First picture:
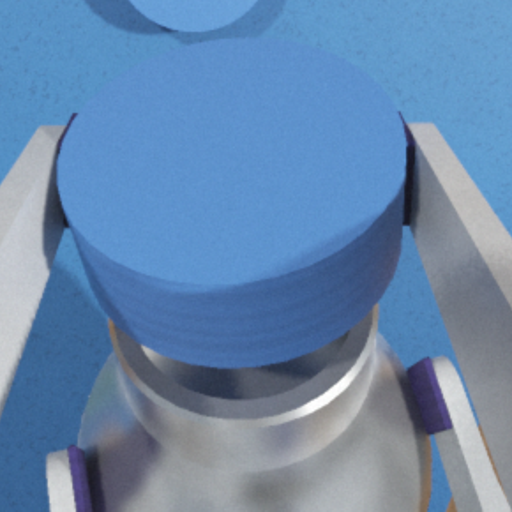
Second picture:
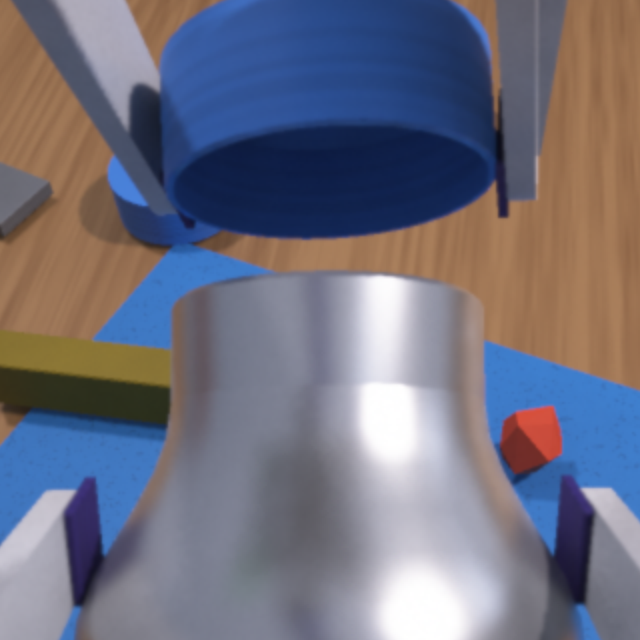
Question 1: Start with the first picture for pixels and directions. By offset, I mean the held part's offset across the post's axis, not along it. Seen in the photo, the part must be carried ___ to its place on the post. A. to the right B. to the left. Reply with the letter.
B
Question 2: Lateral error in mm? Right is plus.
0.7 mm
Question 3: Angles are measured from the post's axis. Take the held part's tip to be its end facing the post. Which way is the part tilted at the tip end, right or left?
Right
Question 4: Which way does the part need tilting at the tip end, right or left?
Left
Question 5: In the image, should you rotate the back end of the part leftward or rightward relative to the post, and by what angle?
Rightward, 3°
